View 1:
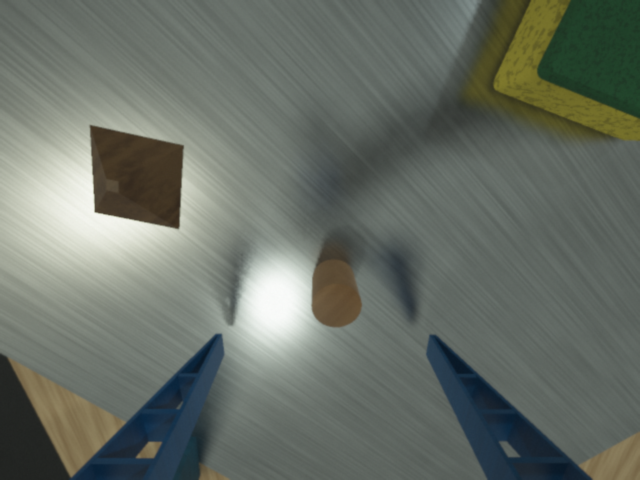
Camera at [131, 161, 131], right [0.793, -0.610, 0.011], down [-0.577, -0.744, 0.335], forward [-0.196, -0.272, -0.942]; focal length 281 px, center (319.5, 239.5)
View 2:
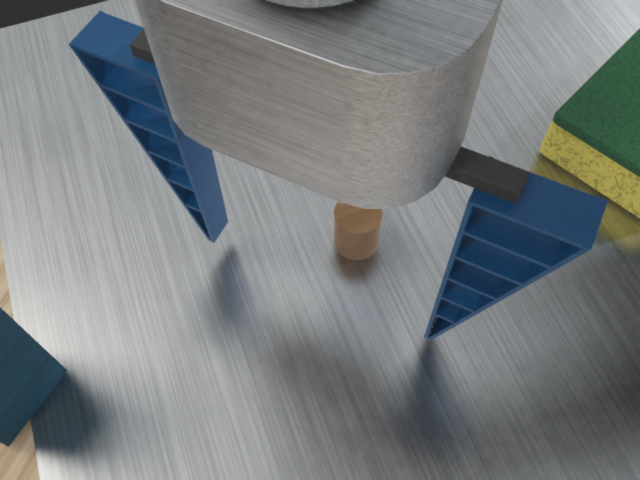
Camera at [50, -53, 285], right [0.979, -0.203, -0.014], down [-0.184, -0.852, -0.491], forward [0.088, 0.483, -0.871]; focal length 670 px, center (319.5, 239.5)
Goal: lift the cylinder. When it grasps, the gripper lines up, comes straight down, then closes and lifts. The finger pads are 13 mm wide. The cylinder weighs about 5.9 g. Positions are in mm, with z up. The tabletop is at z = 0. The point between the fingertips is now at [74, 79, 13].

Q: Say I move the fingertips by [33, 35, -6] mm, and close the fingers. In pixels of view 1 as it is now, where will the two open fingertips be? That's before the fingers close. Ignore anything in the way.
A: [225, 252] and [444, 254]

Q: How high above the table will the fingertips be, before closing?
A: 7 mm

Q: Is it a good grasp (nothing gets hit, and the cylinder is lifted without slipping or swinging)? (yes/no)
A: no
